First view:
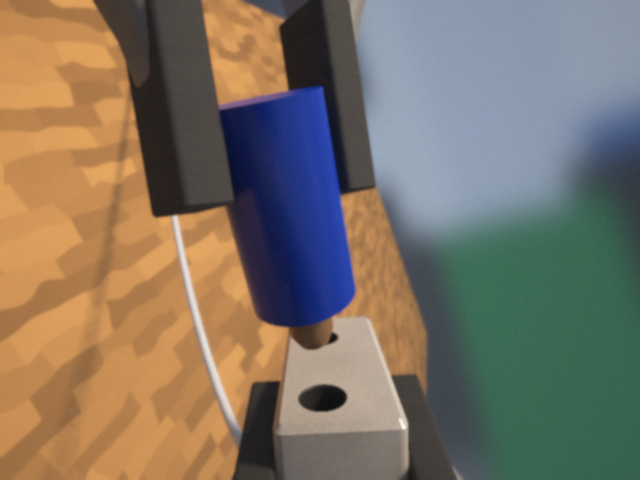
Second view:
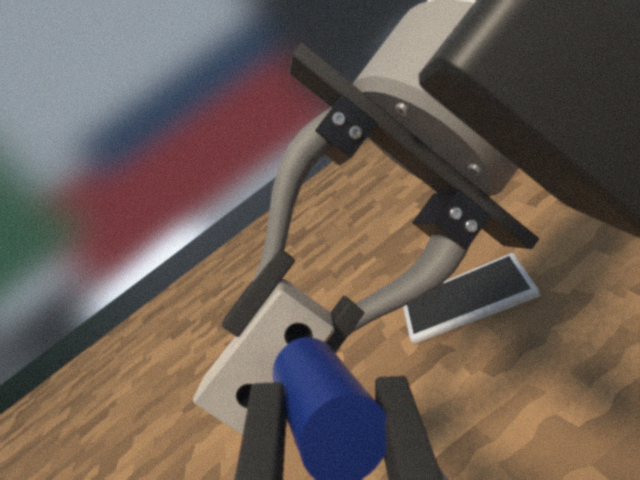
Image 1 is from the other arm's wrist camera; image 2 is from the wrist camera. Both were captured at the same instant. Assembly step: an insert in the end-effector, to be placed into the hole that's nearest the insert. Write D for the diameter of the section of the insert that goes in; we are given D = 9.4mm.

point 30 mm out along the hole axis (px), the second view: (295, 379)
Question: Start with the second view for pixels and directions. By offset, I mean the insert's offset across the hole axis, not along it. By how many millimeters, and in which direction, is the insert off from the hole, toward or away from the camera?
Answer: 2 mm away from the camera
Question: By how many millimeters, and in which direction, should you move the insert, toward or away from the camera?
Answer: 2 mm toward the camera
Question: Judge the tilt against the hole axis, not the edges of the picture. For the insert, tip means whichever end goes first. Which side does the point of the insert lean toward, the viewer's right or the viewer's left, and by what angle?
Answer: The viewer's left, 13.4°
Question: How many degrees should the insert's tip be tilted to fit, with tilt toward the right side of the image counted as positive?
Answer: 13.4°
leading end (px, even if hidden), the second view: (297, 356)
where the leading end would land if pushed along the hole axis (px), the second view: (298, 340)
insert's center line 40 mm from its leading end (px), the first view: (272, 154)
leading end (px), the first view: (314, 340)
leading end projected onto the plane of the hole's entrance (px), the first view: (317, 394)
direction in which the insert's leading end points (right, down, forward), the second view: [-0.25, -0.08, 0.96]
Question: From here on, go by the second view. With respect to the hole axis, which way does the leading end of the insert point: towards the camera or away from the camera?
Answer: away
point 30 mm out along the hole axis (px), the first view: (315, 260)
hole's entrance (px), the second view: (298, 335)
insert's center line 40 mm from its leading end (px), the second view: (333, 418)
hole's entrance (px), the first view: (322, 397)
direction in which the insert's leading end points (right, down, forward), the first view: [0.18, 0.91, 0.38]
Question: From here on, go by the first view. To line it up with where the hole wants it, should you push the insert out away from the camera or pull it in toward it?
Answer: Pull in
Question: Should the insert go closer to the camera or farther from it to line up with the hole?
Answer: Closer
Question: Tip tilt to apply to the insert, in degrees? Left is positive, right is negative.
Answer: +7.6°
